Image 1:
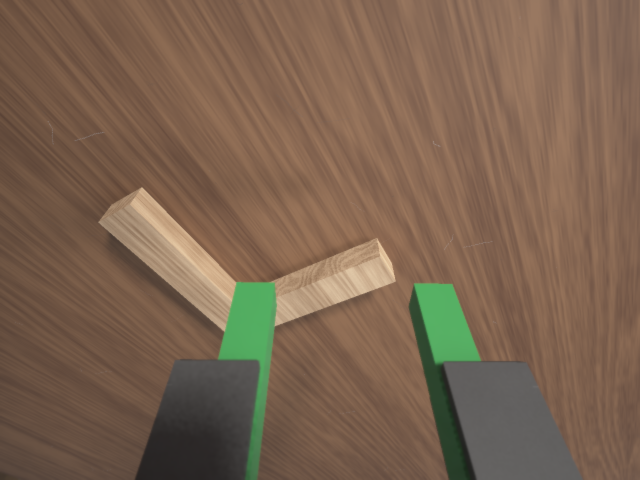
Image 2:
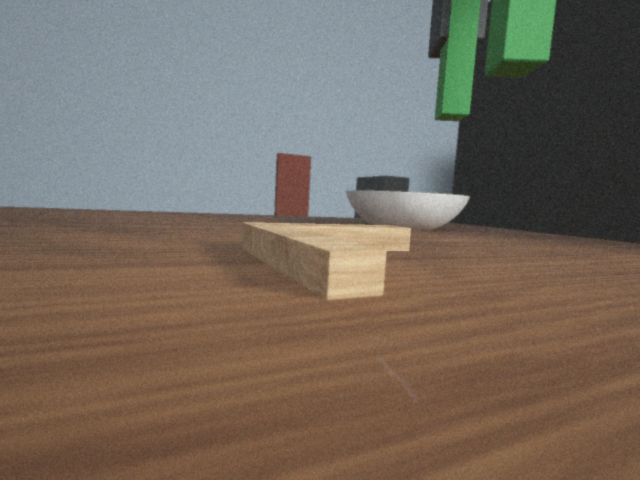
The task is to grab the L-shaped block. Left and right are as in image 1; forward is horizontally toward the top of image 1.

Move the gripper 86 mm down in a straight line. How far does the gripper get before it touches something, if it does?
About 77 mm
